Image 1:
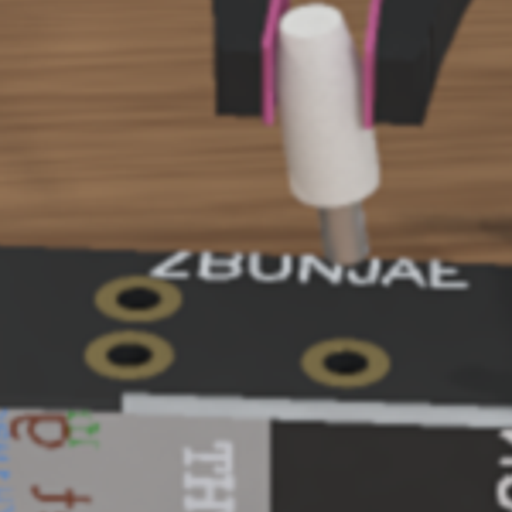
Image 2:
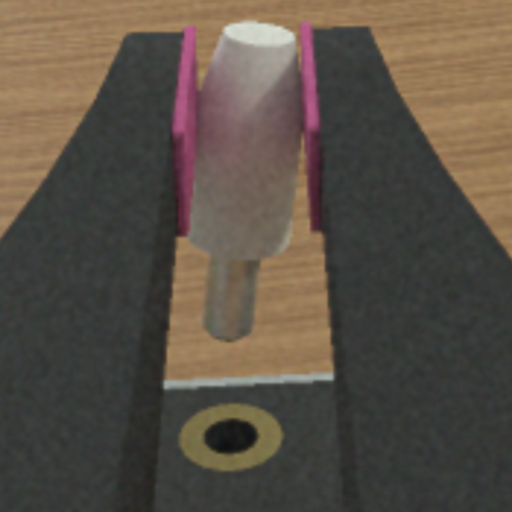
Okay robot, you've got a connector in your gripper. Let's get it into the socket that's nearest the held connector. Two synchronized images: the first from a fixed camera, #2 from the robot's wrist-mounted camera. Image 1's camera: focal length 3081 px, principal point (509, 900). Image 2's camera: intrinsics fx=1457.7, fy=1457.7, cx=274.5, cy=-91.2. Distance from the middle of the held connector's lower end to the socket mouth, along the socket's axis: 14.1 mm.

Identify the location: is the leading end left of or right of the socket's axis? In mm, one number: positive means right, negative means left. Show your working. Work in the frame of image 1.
Leading end at (347, 257), socket at (345, 363)
Gap along the axis ≈ 14.1 mm
Pushed straight in, it lands at (346, 356)
Its miss has a component of 0.2 px right
Scale that way ≈ 7.89 px/mm
Offset = 0.2 / 7.89 = 0.0 mm
Answer: 0.0
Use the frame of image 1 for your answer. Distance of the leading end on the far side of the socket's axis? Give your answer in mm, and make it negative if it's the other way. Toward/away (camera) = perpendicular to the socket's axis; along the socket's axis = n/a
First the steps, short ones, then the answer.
Image 1: leading end at (347, 257), socket at (345, 363)
Image 2: leading end at (226, 332), socket at (230, 436)
Let g be the gap along the axis, d the offset away from image 1's camera, and s the offset to the right in image 1
s ≈ 0.0 mm
In image 1 it looks 12.9 mm out along the axis: 0.85 g + 0.53 d = 12.9
In image 2 it looks 10.2 mm out along the axis: 0.8 g - 0.61 d - 0.01 s = 10.2
Solving: g = 14.1 mm, d = 1.8 mm
Answer: 1.8
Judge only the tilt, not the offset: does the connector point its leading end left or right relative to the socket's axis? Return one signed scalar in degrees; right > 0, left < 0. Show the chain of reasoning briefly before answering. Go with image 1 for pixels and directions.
Leading end at (347, 257)
30 mm back along its center line: (314, 41)
If it were straight, that would be at (349, 32)
The difference has a component of 35.4 px left
At about 8.53 px/mm, that's 35.4 / 8.53 = 4.2 mm
Its back end leans asin(4.2 / 30) = 8° that way, so its leading end points right
Answer: 8
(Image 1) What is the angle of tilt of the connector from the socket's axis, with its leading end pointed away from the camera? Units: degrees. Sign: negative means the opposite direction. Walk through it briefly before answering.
If it were straight, the connector would be seen about 60° from end-on
It's seen about 57° from end-on
Its back end leans 60 - 57 = 3° toward the camera, so its leading end points away from the camera
Answer: 3
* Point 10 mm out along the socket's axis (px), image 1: (346, 294)
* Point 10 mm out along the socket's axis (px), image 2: (227, 356)
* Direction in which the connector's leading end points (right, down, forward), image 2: [-0.11, 0.97, 0.23]
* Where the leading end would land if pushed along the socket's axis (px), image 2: (231, 446)
